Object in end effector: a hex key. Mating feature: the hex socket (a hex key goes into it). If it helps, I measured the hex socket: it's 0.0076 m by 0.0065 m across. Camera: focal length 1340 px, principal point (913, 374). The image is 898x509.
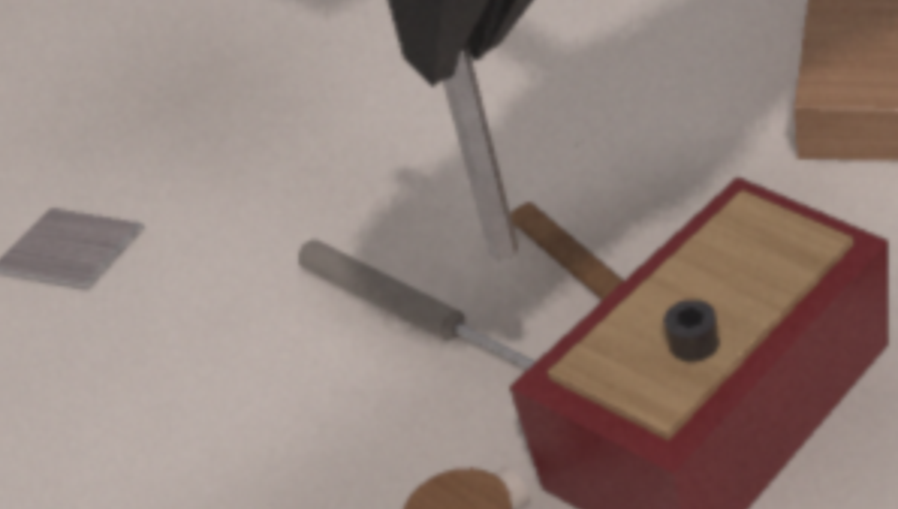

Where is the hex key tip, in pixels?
(504, 252)
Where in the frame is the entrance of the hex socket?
(690, 317)
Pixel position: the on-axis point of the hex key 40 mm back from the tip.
(466, 108)
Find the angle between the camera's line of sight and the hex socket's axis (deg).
45°
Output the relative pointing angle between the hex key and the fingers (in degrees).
31°
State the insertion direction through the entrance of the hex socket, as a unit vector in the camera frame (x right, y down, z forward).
[-0.01, 0.67, 0.75]
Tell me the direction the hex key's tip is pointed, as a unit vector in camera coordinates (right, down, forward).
[-0.02, 0.70, 0.71]
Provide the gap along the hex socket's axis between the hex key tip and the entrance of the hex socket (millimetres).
20.5 mm
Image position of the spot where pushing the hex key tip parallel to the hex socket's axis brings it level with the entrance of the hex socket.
(522, 314)
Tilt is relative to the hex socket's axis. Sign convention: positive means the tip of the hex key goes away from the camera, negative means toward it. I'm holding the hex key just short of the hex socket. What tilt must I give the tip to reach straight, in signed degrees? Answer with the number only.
2
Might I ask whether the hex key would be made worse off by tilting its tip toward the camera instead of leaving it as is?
Yes
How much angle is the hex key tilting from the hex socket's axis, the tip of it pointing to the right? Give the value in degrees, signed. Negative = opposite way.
-1
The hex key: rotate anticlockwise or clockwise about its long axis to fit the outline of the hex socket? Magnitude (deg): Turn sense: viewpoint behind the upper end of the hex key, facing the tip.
Hard to tell from this view: somewhere between 22° clockwise and 13° anticlockwise. I'd look again from closer, or from another side.
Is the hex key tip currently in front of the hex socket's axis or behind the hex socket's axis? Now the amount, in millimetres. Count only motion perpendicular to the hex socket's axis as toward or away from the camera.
behind, 12.9 mm
